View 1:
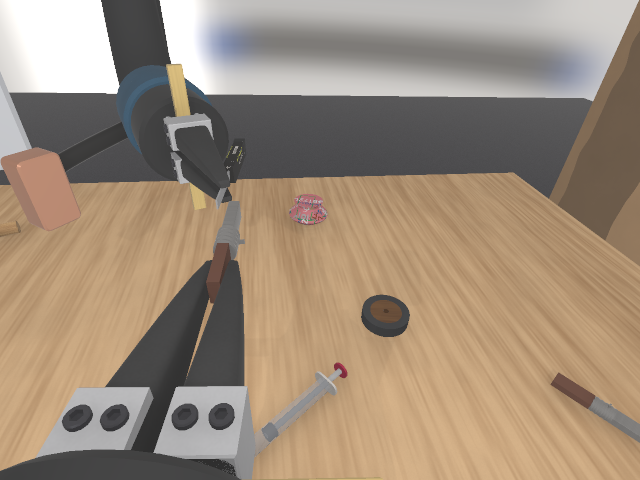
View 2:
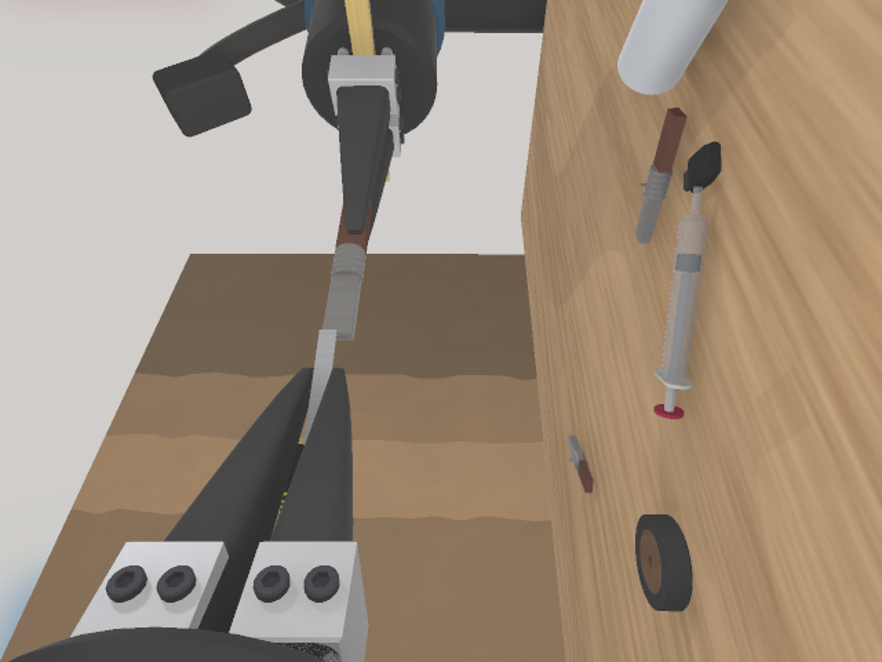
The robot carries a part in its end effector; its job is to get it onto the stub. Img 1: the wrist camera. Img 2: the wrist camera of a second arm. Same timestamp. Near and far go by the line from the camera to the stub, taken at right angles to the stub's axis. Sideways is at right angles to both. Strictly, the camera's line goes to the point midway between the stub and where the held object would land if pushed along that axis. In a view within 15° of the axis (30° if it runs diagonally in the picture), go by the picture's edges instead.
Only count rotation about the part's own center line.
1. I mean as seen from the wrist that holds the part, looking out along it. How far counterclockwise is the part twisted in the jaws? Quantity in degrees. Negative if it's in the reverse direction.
0

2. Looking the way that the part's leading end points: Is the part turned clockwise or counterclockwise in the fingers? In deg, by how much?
0°
